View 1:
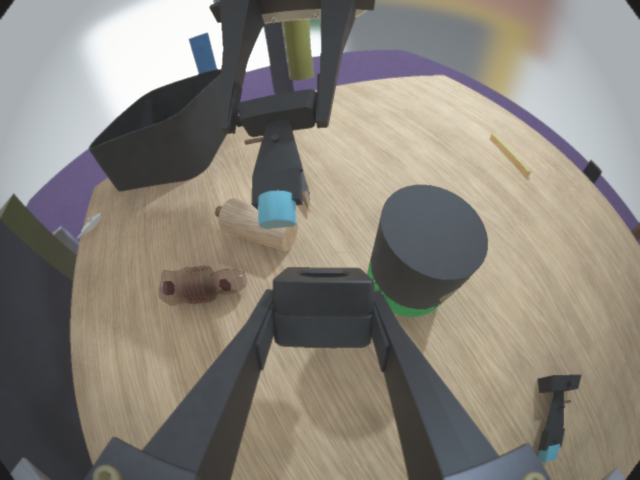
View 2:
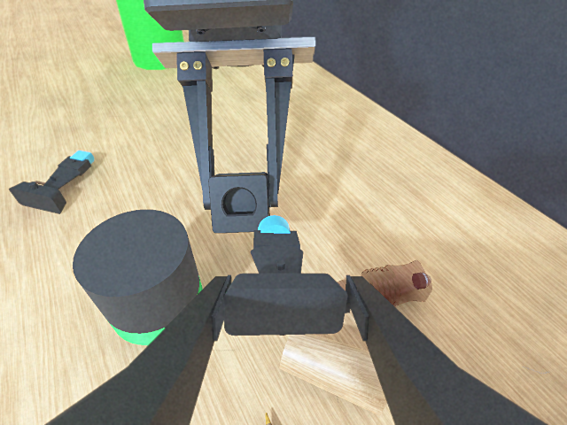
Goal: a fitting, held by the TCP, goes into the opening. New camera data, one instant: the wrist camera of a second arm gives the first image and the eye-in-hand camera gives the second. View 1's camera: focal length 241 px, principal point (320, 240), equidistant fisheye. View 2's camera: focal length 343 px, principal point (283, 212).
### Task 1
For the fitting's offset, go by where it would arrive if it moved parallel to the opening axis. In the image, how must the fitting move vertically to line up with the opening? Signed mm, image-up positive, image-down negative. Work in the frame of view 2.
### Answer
+9.9 mm

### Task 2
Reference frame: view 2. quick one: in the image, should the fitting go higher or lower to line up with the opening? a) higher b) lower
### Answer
a

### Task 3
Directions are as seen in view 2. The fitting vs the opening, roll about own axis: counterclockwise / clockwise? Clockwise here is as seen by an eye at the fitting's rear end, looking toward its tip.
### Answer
Clockwise

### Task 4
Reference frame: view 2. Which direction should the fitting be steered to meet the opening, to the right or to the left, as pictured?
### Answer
It should be steered to the left.

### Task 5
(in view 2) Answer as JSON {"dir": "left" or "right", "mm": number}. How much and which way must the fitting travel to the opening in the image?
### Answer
{"dir": "left", "mm": 20.3}

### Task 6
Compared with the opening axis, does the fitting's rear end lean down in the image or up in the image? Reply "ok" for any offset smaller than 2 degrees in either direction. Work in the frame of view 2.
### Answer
Down

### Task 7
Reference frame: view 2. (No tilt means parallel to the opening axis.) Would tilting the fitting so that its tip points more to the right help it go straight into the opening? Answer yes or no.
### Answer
yes

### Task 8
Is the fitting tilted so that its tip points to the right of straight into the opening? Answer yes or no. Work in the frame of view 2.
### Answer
no

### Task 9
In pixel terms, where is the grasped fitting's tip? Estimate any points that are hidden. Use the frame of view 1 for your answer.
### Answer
(277, 225)

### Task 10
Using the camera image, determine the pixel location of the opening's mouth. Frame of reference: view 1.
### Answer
(323, 273)

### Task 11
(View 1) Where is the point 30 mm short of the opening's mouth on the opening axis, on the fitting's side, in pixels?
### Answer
(324, 194)

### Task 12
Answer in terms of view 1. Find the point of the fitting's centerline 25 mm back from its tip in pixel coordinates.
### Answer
(277, 173)

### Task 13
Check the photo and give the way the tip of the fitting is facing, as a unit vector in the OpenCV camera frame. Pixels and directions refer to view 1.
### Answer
[0.06, 0.98, -0.20]

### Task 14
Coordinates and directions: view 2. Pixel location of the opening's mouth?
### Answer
(239, 204)

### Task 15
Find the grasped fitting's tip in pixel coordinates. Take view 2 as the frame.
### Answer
(273, 228)

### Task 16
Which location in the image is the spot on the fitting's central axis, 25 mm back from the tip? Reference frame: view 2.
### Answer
(277, 252)

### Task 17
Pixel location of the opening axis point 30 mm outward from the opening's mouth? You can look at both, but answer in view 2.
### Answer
(231, 214)

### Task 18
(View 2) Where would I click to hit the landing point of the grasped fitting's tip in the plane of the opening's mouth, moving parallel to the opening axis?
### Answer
(274, 221)

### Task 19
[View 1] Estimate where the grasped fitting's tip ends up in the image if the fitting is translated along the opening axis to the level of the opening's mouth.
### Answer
(277, 268)
